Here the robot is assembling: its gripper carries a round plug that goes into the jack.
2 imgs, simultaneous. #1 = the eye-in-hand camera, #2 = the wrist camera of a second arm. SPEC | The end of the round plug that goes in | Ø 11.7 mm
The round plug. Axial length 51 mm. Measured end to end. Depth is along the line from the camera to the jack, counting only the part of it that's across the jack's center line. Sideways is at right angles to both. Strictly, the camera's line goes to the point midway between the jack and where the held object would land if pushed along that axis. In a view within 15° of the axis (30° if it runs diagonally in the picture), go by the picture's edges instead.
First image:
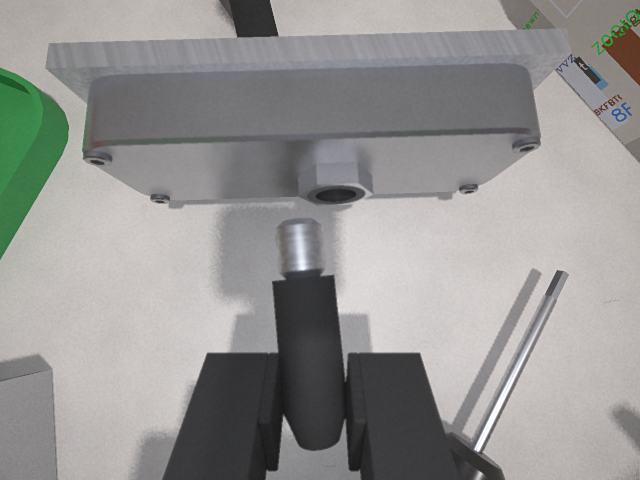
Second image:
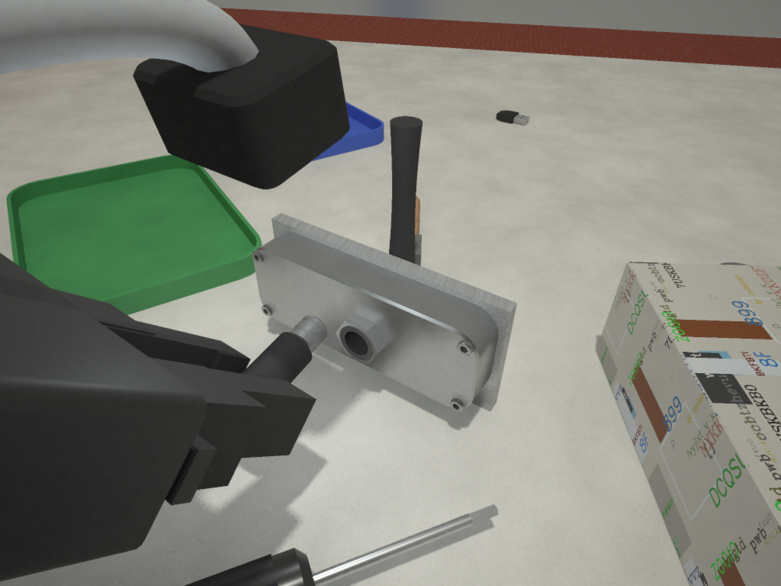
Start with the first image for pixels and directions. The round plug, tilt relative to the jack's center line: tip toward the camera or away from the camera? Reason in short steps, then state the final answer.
If it were straight, the round plug would be seen about 76° from end-on
It's seen about 80° from end-on
Its back end leans 80 - 76 = 4° away from the camera, so its tip points toward the camera
Answer: toward
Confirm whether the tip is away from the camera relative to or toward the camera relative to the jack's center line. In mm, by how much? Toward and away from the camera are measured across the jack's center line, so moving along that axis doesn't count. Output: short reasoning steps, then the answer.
The first image: tip at (297, 221), jack at (336, 195)
The second image: tip at (317, 324), jack at (356, 343)
Let g be the gap along the axis, d the offset away from the first image's camera, and s the offset to the right in the first image
s ≈ -10.5 mm
In the first image it looks 5.8 mm out along the axis: 0.95 g + 0.32 d + 0.02 s = 5.8
In the second image it looks -15.8 mm across the axis (down is positive): 0.56 d + 0.83 s = -15.8
Solving: g = 10.6 mm, d = -12.7 mm
Answer: 12.7 mm toward
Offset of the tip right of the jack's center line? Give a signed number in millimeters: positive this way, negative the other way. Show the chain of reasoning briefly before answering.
Tip at (297, 221), jack at (336, 195)
Gap along the axis ≈ 10.6 mm
Pushed straight in, it lands at (297, 180)
Its miss has a component of 38.3 px left
Scale that way ≈ 3.66 px/mm
Offset = 38.3 / 3.66 = 10.5 mm
Answer: -10.5
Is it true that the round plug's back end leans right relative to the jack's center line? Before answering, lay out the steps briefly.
Tip at (297, 221)
50 mm back along its center line: (318, 434)
If it were straight, that would be at (302, 442)
The difference has a component of 15.2 px right
At about 4.45 px/mm, that's 15.2 / 4.45 = 3.4 mm
Its back end leans asin(3.4 / 50) = 4° that way, so its tip points left
Answer: yes
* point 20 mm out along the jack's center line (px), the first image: (339, 263)
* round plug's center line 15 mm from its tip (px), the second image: (294, 349)
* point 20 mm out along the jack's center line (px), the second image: (325, 372)
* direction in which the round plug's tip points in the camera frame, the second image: [0.50, -0.58, 0.65]
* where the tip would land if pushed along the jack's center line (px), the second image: (334, 310)
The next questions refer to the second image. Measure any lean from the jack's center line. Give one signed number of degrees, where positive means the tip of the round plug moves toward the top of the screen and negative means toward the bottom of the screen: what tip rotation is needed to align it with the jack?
-6
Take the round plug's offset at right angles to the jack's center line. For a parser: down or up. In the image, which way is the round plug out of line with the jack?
up
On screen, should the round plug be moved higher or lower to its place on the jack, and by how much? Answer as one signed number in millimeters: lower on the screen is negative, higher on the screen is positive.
-15.9 mm
